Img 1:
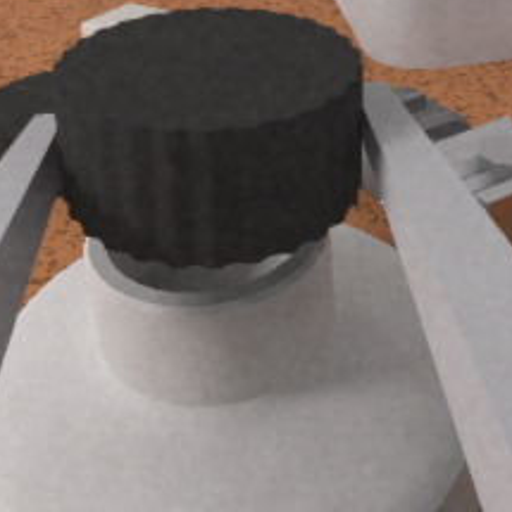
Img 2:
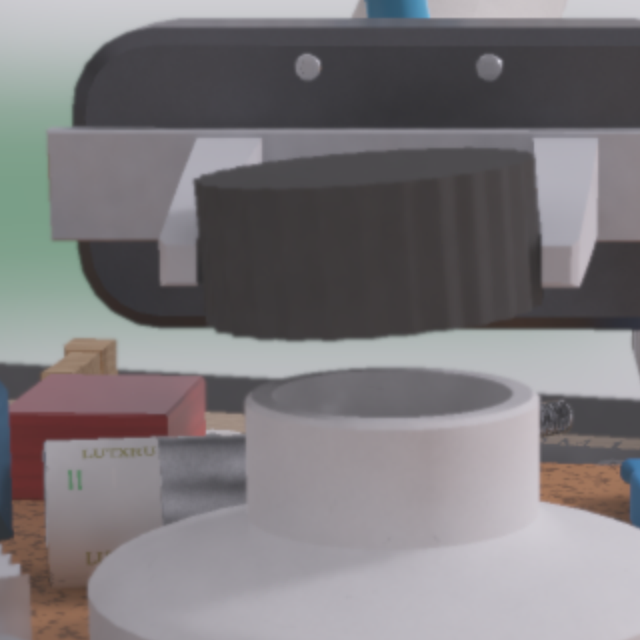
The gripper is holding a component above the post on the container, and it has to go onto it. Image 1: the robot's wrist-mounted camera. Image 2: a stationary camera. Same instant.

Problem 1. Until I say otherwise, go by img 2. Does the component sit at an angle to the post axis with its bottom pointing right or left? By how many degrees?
4 deg right

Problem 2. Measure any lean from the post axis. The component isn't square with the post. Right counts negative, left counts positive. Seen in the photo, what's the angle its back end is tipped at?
4°

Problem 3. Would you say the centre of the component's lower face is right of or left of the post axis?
left

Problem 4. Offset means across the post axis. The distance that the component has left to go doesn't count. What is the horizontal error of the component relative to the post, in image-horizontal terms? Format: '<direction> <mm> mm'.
left 2.5 mm

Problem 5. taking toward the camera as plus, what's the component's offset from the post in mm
-3.4 mm

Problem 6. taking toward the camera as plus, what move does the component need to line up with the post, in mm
+3.4 mm

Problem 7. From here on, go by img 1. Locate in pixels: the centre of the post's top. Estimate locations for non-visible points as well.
(205, 224)

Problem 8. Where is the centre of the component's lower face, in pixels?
(212, 173)

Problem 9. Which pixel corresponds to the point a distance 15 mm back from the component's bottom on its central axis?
(208, 93)

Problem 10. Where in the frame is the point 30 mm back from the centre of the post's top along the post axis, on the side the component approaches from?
(185, 71)

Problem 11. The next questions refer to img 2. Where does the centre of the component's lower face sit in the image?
(375, 310)

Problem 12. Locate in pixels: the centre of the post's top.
(392, 393)

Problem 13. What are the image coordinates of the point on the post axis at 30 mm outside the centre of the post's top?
(391, 192)

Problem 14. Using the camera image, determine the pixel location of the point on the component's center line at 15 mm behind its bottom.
(367, 210)

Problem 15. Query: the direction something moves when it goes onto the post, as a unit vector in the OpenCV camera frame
[0.00, 0.98, 0.22]

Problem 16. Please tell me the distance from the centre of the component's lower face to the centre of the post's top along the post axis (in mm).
12.0

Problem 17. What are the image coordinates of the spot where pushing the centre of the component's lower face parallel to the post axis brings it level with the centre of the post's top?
(376, 388)

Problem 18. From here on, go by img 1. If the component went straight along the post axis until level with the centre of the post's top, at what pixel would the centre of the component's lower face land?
(220, 233)

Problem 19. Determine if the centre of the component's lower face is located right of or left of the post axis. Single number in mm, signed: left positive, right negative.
-2.3

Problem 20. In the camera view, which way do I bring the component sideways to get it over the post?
To the left
